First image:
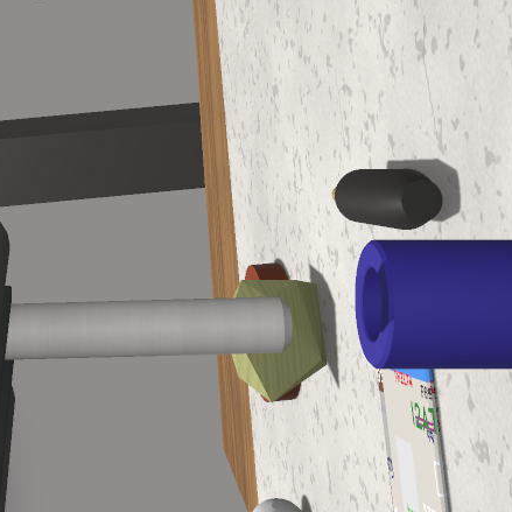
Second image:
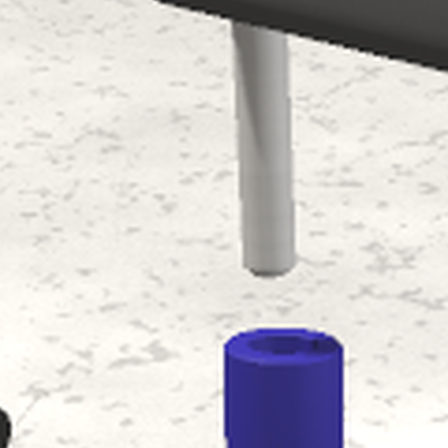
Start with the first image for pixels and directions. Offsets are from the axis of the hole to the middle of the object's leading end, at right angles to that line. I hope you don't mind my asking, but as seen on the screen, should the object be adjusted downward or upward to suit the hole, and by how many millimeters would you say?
Upward, 2.1 mm
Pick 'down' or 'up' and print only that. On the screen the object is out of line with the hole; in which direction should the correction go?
up
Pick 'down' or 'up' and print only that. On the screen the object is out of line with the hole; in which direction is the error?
down
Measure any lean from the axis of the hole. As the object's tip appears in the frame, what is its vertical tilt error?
Tip tilted up
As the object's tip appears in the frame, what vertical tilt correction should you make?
Tip tilted down
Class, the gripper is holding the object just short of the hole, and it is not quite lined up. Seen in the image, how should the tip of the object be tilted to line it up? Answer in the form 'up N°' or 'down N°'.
down 1.5°
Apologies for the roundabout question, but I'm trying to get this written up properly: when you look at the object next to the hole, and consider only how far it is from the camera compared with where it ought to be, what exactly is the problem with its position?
It's too far from the camera
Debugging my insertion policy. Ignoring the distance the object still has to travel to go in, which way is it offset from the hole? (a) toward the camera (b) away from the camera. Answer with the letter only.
b
